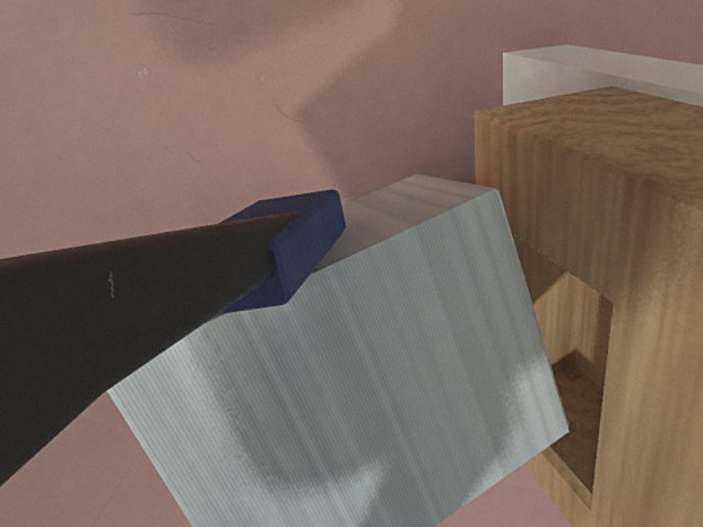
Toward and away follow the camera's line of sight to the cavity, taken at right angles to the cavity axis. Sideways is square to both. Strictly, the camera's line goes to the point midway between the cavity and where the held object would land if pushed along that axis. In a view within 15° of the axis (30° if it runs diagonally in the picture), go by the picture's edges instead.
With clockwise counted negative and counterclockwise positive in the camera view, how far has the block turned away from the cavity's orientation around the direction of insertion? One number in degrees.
+13°
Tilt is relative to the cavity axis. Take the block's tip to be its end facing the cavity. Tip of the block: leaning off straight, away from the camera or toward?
Toward
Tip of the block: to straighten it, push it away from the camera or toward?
Away
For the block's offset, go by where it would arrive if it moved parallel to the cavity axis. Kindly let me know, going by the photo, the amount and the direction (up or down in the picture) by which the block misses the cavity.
Up, 18.1 mm
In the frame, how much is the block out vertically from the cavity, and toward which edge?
18.1 mm, toward the top edge
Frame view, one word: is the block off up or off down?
up
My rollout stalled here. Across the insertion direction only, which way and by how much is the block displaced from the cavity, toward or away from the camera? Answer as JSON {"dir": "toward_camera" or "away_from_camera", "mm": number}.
{"dir": "toward_camera", "mm": 11.8}
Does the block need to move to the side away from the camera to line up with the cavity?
Yes
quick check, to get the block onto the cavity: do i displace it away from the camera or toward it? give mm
away from the camera, 11.8 mm
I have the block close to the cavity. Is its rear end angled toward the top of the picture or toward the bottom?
Bottom
